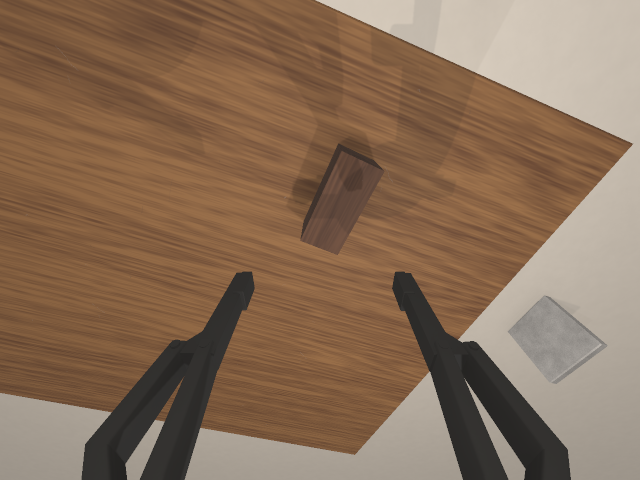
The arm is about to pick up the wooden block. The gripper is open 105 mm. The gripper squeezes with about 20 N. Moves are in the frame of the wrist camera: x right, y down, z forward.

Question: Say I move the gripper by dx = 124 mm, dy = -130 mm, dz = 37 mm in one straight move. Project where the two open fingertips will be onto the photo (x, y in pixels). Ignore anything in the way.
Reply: (401, 129) and (518, 128)

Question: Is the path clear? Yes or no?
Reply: Yes

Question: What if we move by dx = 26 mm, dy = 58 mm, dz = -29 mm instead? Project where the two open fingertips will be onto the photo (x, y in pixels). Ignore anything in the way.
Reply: (282, 377) and (448, 378)

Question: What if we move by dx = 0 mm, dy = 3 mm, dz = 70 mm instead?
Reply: (271, 271) and (373, 271)

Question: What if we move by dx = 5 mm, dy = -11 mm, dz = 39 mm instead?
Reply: (270, 261) and (385, 261)

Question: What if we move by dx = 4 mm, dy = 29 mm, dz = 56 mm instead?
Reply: (273, 300) and (380, 300)

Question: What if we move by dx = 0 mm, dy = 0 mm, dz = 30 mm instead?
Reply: (263, 274) and (383, 274)

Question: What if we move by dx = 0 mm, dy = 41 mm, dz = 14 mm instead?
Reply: (258, 327) and (387, 328)

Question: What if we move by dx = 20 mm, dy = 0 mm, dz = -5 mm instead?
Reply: (279, 281) and (423, 281)

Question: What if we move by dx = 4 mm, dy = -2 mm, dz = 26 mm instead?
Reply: (266, 272) and (389, 272)
